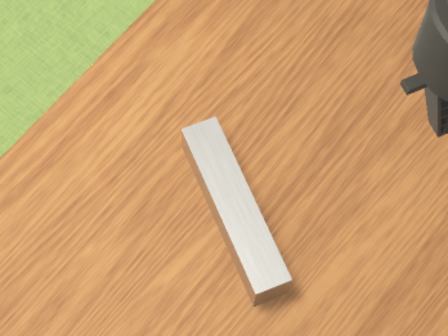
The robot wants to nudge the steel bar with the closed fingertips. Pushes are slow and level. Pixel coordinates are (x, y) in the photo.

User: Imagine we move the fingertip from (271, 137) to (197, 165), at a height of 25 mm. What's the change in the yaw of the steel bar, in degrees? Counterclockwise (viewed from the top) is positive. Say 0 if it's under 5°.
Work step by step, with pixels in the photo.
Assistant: In the photo, it goes mostly left.
The center of mass is at (234, 210). Projected to the push's height, it's at (234, 204).
The push's line passes above the center of mass.
Pushing left, above the center of mass, turns it counterclockwise.
Answer: 24
